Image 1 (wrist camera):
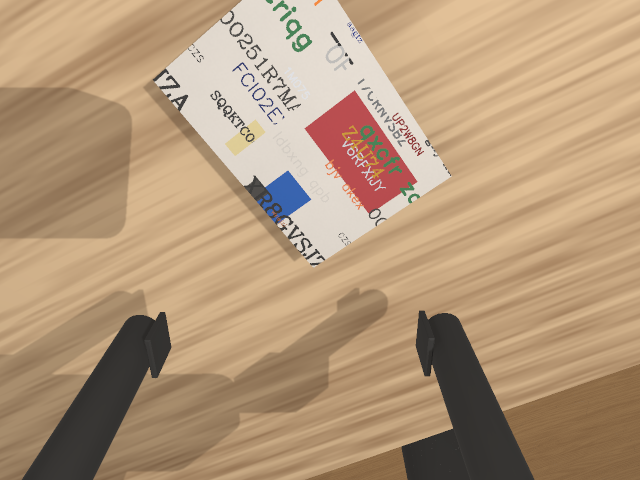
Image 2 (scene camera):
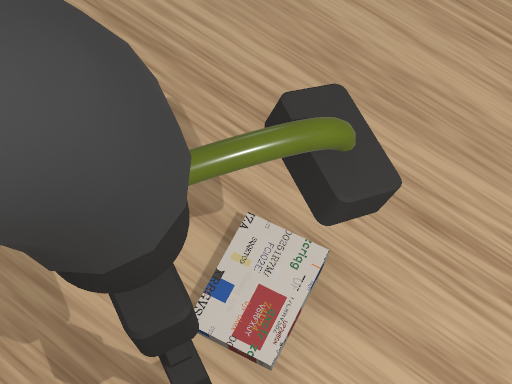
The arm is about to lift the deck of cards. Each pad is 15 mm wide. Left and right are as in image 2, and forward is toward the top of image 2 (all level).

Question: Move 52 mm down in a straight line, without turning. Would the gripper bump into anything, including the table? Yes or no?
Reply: Yes
